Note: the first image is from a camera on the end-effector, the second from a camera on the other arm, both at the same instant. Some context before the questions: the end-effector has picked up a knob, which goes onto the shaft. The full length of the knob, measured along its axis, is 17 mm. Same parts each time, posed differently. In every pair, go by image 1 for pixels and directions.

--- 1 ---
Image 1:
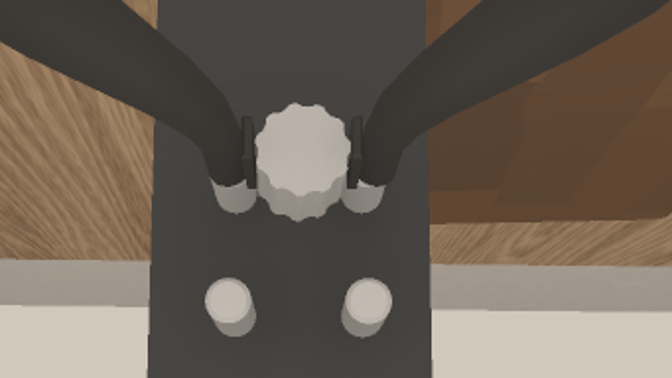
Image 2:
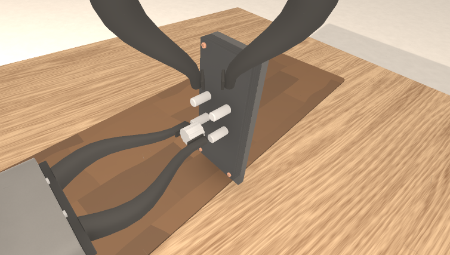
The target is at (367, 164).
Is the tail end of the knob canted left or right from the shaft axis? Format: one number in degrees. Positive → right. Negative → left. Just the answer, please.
2
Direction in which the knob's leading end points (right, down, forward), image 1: [0.00, 0.16, 0.99]

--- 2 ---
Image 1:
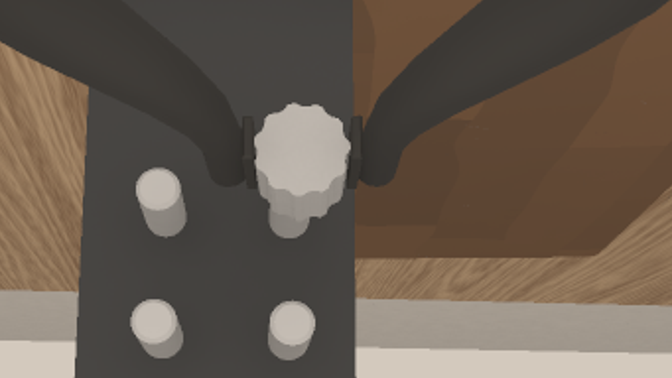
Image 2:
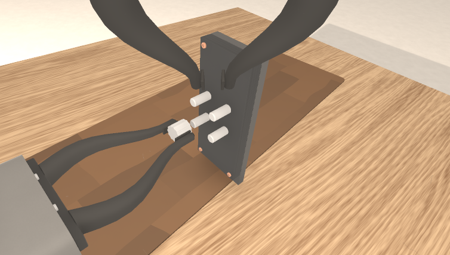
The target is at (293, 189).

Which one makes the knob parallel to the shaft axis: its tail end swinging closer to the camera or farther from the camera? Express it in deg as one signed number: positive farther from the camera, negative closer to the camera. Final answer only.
3

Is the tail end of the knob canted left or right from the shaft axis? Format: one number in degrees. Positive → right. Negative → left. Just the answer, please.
-3
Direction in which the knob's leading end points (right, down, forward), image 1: [0.03, 0.16, 0.99]

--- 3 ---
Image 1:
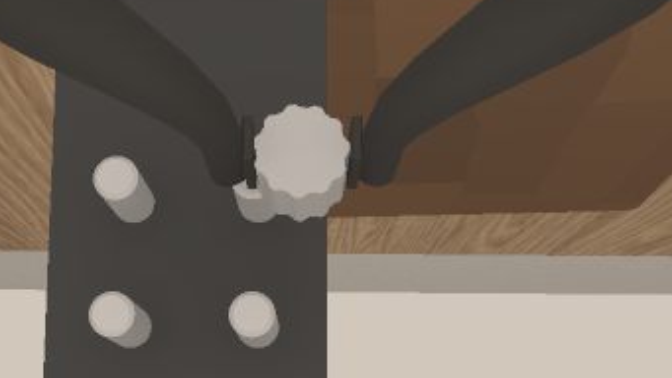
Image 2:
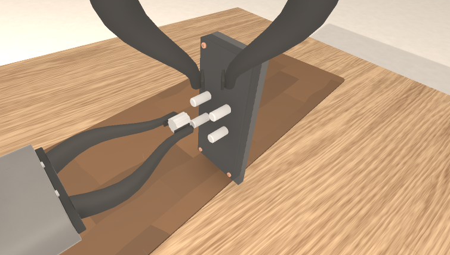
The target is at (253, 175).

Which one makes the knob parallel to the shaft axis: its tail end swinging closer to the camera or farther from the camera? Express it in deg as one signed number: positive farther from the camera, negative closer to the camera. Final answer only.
0

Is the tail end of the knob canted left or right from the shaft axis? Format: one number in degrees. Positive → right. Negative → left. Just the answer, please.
0
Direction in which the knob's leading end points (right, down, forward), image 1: [0.04, 0.14, 0.99]

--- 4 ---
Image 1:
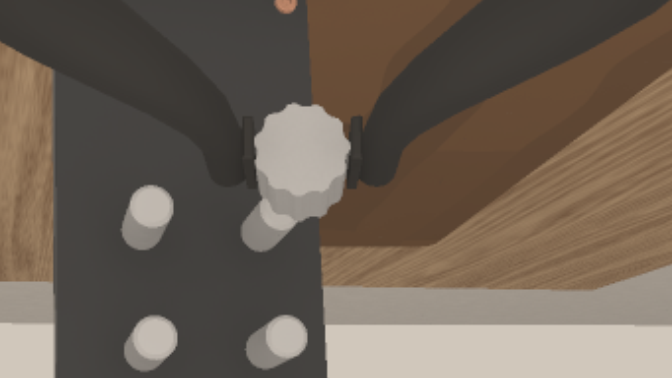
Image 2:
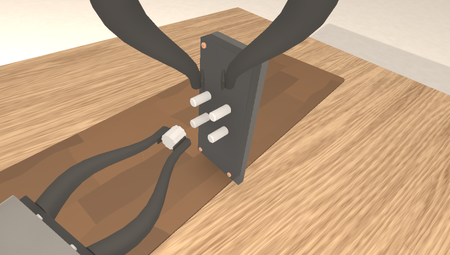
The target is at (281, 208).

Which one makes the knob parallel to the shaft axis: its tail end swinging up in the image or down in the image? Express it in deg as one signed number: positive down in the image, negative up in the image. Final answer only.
-1

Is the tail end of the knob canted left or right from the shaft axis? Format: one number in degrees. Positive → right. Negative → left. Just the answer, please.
-16
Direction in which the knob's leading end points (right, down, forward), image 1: [0.03, 0.16, 0.99]

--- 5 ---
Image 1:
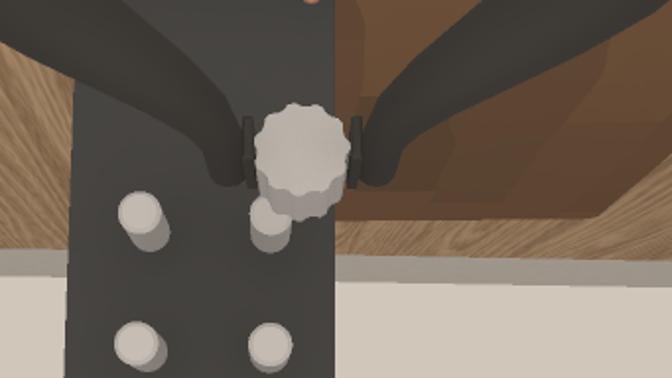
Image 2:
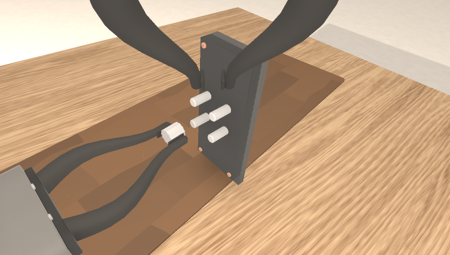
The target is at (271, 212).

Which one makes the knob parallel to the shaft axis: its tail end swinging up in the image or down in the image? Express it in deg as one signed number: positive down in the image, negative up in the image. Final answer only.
2

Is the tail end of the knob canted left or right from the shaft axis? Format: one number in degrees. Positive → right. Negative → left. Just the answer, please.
-2
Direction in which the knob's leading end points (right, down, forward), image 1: [0.03, 0.16, 0.99]
